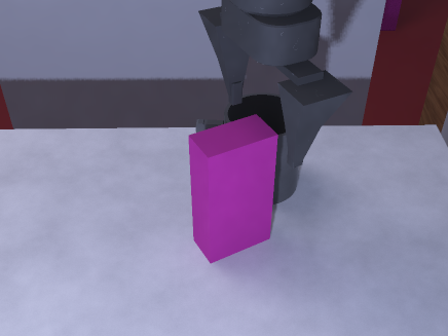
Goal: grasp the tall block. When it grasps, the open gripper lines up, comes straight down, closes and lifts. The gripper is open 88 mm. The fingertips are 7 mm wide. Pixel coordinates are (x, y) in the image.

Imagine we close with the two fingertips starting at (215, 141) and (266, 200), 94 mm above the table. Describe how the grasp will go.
It's held firmly, and lifts cleanly.
